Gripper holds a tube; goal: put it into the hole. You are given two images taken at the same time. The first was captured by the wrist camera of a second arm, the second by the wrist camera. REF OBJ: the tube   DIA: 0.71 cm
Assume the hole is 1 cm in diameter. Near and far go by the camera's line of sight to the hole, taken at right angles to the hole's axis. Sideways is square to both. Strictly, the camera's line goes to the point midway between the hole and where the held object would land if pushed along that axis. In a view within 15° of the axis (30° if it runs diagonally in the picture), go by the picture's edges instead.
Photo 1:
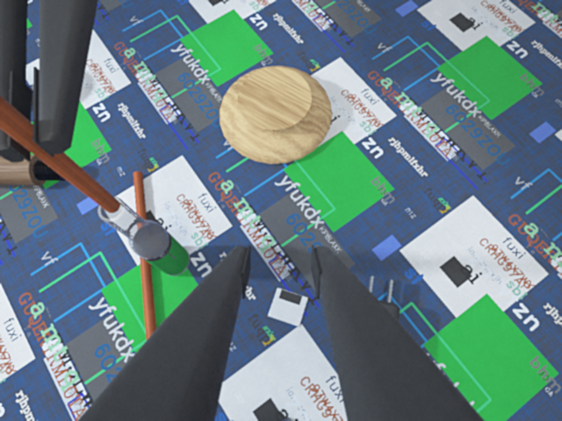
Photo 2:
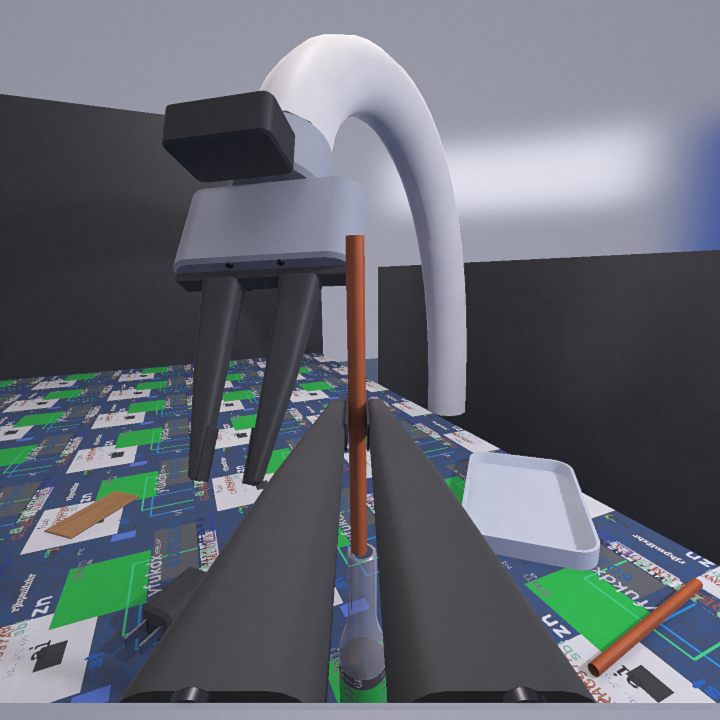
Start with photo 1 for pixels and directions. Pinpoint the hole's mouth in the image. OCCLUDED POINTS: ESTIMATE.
[111, 208]
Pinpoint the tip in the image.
[112, 206]
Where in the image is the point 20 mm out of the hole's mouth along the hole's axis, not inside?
[91, 192]
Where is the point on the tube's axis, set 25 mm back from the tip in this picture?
[87, 184]
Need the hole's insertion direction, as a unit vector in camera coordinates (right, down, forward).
[0.03, 0.34, 0.94]
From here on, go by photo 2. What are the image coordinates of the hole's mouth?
[361, 551]
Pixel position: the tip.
[358, 550]
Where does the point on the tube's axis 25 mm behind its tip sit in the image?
[358, 497]
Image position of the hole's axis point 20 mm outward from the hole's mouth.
[361, 509]
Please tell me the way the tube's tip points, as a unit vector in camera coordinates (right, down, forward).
[0.01, 0.98, 0.21]
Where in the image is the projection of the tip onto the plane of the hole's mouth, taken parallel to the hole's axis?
[358, 552]
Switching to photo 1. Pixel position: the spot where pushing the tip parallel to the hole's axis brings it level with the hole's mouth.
[113, 206]
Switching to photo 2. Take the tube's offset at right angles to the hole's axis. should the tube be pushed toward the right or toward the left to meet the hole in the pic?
toward the right
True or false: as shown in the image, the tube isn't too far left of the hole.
False
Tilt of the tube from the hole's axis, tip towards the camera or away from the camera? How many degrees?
0 deg
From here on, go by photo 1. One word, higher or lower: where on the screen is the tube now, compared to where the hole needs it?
higher
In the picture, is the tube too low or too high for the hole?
It's too high in the picture.
